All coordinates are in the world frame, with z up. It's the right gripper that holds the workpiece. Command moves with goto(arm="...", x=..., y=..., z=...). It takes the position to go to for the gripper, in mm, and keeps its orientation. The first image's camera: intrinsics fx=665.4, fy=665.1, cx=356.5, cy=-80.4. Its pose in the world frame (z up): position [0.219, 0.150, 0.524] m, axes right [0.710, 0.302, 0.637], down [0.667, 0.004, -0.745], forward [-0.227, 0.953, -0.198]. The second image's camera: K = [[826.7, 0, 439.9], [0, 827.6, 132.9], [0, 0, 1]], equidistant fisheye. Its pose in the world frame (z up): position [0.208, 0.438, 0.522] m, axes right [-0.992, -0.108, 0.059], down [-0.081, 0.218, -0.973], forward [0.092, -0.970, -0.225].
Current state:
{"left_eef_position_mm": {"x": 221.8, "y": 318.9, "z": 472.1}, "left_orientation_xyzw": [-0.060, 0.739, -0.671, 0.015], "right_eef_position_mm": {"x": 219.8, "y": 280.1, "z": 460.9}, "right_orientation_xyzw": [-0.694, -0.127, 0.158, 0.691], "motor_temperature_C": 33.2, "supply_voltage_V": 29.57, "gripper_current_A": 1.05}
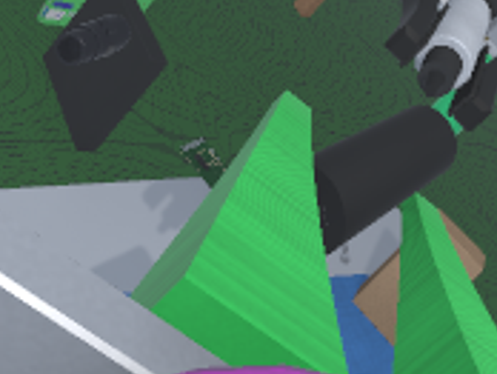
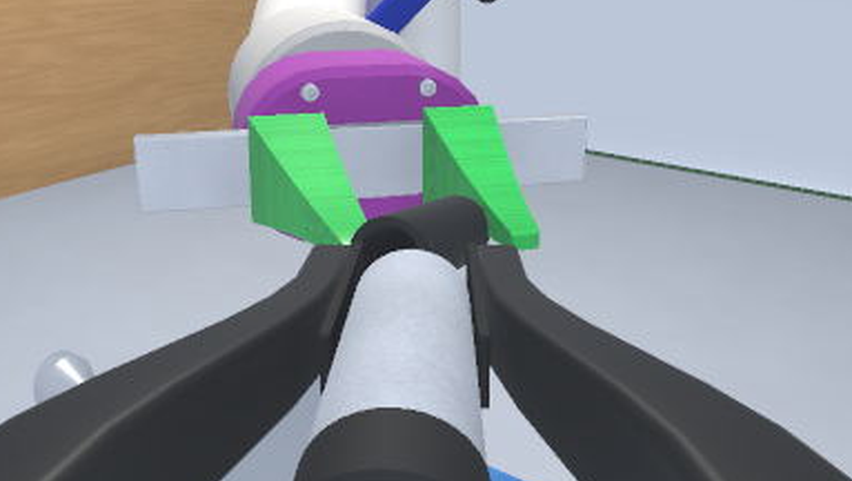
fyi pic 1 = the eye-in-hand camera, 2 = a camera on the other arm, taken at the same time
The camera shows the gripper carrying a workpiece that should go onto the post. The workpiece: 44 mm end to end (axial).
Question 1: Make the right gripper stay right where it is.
goto(arm="right", x=219.8, y=280.1, z=460.9)
